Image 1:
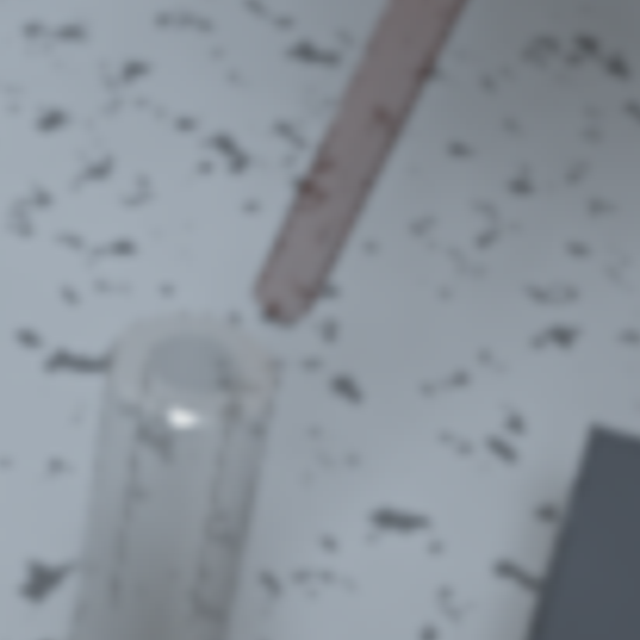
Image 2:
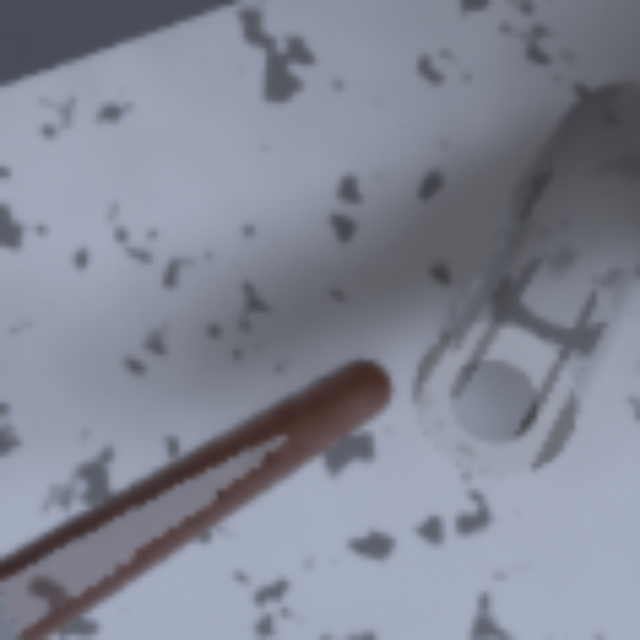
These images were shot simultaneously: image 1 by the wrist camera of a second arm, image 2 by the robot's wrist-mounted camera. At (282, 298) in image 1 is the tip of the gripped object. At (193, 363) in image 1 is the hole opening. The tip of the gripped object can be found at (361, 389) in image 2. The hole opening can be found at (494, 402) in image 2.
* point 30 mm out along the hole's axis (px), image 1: (244, 61)
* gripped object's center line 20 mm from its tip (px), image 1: (359, 139)
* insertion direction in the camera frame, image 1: [-0.07, 0.77, 0.63]
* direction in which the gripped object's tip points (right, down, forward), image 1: [-0.22, 0.63, 0.75]
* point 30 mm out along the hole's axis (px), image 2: (418, 534)
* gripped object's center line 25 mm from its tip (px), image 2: (301, 426)
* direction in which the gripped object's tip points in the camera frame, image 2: [0.20, -0.04, 0.98]
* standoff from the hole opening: 1.1 mm
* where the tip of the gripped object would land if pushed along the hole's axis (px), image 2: (364, 385)
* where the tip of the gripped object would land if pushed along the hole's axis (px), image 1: (280, 307)
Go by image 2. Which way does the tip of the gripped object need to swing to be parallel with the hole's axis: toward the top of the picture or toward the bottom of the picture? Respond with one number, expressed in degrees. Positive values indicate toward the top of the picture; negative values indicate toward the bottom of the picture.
13
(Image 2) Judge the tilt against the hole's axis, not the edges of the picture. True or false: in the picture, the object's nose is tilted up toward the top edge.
False
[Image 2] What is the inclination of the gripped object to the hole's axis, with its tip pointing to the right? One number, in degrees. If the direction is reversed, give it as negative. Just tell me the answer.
-2
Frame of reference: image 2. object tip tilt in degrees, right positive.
-2
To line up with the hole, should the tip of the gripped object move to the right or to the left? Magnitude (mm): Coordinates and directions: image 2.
11.4 mm right
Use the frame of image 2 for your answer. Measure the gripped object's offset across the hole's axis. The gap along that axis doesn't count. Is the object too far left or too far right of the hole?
left
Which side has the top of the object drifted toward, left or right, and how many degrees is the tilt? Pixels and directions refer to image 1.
Right, 10°
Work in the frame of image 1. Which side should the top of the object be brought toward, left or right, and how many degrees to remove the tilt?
Left, 10°
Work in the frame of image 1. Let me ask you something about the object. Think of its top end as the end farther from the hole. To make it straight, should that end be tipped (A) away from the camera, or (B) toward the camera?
A
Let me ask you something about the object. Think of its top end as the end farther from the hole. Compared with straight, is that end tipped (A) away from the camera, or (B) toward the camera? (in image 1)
B
